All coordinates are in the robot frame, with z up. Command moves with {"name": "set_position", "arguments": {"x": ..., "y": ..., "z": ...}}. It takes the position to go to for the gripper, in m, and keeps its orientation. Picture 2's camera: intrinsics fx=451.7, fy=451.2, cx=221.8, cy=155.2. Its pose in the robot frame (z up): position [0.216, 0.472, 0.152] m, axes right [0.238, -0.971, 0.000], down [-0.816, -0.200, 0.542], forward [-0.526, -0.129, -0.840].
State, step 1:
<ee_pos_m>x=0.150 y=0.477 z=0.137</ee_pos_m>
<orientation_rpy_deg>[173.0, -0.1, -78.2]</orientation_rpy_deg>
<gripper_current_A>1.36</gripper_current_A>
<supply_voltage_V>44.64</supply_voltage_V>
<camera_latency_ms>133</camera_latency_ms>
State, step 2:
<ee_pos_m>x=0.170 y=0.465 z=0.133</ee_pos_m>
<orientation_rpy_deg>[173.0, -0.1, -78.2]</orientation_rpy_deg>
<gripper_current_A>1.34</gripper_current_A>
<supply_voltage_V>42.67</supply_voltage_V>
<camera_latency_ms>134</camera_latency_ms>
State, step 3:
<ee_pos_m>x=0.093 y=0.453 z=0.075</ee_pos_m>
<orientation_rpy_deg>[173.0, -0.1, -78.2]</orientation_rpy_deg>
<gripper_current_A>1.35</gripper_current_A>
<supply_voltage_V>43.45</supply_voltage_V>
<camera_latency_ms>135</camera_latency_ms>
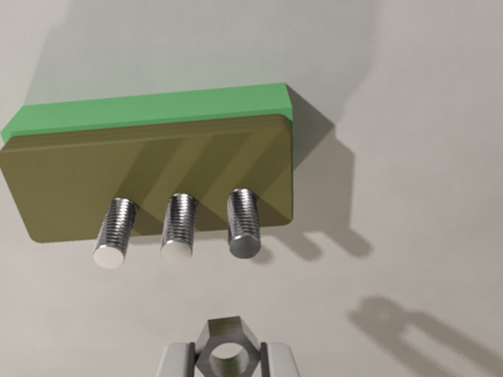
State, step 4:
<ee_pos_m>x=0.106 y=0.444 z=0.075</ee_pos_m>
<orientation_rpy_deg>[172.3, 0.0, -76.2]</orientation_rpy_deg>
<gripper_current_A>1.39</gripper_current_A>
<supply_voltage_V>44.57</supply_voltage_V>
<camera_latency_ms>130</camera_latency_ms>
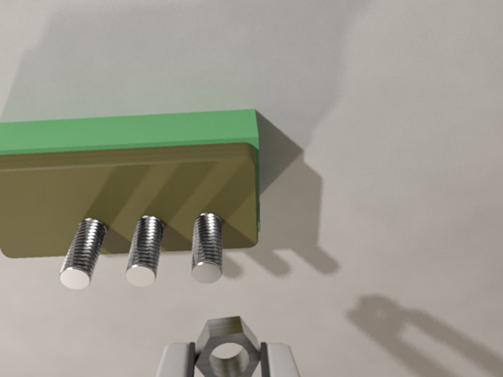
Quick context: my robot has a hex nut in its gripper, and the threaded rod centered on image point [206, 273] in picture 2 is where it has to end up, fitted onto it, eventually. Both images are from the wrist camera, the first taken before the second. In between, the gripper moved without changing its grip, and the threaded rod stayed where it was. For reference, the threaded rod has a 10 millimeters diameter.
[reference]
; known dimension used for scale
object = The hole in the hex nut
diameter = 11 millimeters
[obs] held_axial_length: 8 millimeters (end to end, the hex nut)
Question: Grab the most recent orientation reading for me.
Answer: [172.3, 0.0, -76.2]
